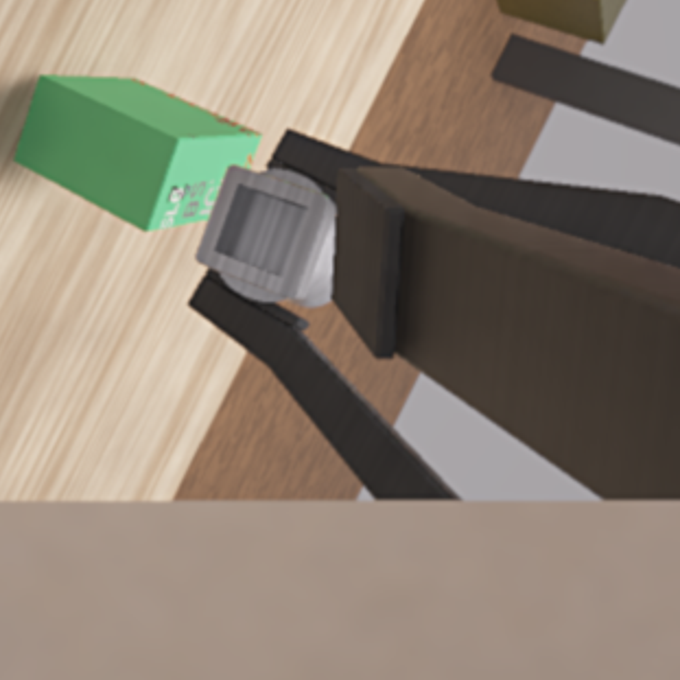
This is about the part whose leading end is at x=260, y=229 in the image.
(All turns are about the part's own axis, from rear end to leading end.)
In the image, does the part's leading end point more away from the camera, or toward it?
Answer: toward

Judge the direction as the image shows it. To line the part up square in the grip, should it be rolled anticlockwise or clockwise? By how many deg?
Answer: clockwise, 8.8°

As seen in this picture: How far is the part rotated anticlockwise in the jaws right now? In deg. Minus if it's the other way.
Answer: 8.8

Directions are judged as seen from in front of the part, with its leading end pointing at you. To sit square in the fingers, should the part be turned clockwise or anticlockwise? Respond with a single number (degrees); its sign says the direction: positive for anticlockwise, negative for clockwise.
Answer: -8.8

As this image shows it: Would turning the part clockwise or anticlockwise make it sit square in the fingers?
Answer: clockwise
